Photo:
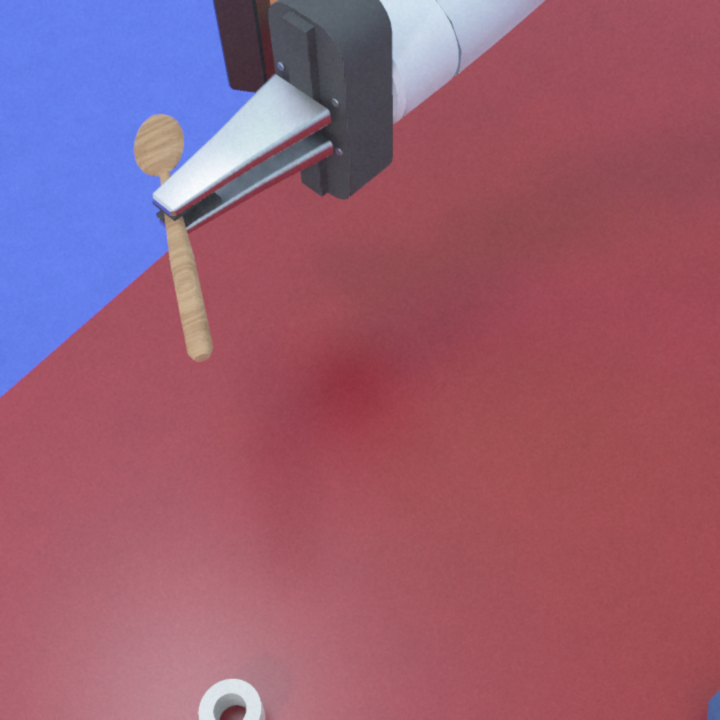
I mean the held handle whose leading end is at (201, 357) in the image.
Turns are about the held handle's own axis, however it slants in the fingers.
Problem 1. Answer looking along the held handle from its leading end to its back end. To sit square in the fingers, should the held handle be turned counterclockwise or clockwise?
clockwise
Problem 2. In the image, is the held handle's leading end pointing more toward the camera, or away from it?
toward
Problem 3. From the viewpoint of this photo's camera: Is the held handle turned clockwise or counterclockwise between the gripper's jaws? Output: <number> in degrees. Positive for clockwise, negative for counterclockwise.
-17
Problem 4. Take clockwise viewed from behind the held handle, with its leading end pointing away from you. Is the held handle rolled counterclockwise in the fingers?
no
